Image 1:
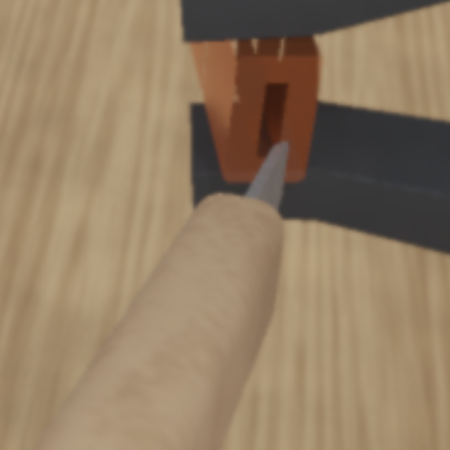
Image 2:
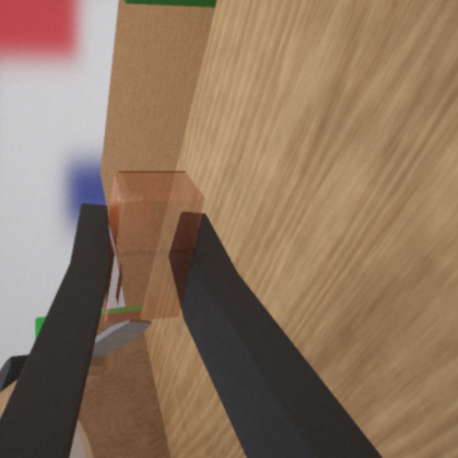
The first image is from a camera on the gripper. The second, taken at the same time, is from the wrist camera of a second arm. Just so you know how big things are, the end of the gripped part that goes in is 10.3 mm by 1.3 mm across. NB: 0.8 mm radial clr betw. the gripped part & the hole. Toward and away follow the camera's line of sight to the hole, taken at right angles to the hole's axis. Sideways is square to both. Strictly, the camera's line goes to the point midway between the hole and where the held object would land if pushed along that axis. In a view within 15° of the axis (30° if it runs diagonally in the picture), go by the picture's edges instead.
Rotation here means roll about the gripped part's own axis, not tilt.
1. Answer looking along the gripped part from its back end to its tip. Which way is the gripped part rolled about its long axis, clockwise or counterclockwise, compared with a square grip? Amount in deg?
clockwise, 4 degrees
